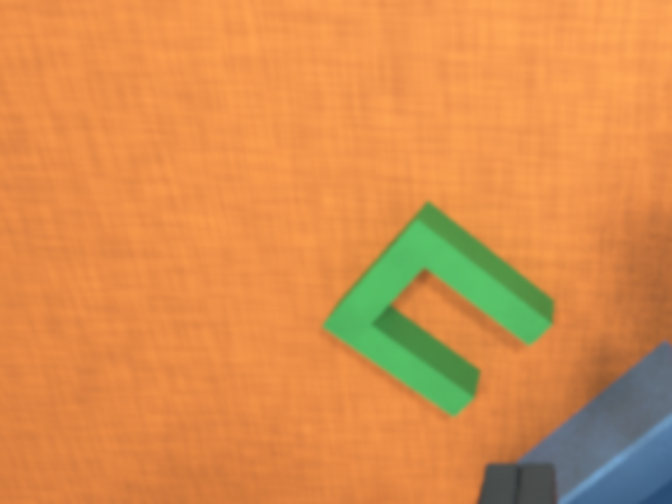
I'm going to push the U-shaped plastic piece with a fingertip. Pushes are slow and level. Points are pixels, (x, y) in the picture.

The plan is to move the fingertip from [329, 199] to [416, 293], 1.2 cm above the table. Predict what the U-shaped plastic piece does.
It slides along with almost no turn.
